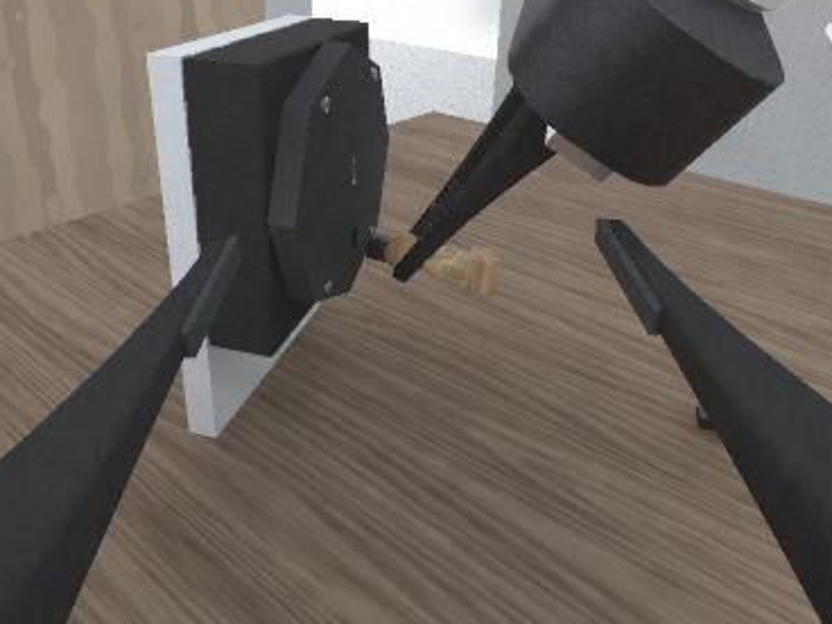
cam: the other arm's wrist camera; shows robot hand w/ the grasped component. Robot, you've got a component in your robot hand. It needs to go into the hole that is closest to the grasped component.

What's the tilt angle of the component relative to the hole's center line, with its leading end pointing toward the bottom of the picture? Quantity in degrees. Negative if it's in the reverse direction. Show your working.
Leading end at (368, 245)
50 mm back along its center line: (489, 272)
If it were straight, that would be at (490, 263)
The difference has a component of 8.7 px toward the bottom of the picture
At about 2.55 px/mm, that's 8.7 / 2.55 = 3.4 mm
Its tail end leans asin(3.4 / 50) = 4° that way, so its leading end points toward the top of the picture
Answer: -4

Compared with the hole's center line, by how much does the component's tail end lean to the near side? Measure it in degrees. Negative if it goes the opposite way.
-6
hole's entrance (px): (354, 239)
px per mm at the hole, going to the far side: 0.8
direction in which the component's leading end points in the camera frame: [-0.97, -0.21, 0.12]
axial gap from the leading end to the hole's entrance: 5.3 mm
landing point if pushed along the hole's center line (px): (356, 243)
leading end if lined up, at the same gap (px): (366, 241)
